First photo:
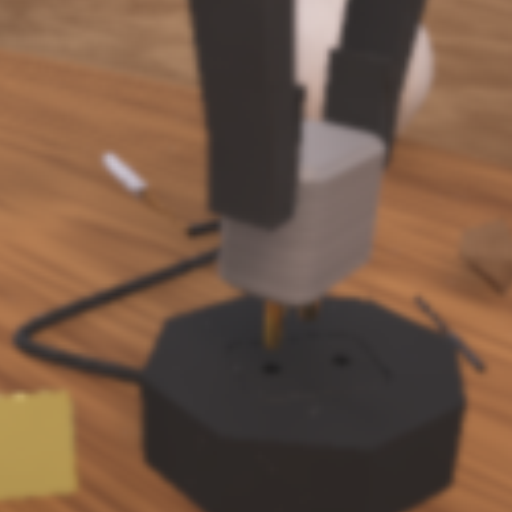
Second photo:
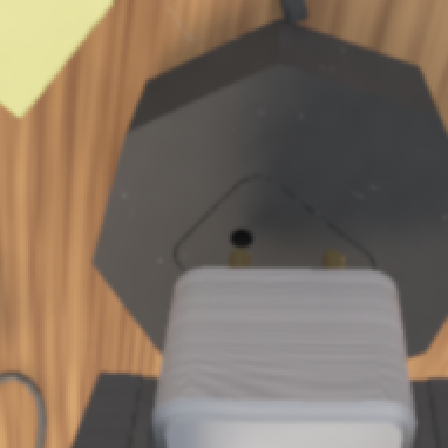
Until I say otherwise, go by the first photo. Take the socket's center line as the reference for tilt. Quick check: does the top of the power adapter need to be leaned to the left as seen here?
Yes.
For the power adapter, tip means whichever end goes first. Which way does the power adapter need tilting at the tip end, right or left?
Right
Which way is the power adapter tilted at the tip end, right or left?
Left
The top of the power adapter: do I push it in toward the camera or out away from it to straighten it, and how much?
Out away from the camera, 2 degrees
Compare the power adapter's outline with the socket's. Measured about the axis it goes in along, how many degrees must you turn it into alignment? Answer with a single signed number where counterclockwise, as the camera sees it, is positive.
-41 degrees
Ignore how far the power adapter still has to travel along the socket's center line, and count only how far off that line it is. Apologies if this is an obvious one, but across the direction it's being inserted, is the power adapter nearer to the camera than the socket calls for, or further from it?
further
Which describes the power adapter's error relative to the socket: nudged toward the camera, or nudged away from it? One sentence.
It's nudged away from the camera.
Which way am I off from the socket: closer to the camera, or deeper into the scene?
Deeper into the scene.
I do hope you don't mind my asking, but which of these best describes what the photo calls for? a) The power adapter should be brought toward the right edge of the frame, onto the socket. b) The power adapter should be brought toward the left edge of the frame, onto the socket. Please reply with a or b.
a
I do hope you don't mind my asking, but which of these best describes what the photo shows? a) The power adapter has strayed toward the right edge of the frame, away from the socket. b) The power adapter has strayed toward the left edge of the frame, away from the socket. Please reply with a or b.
b
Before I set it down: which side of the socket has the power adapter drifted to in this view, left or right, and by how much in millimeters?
Left, 4.6 millimeters
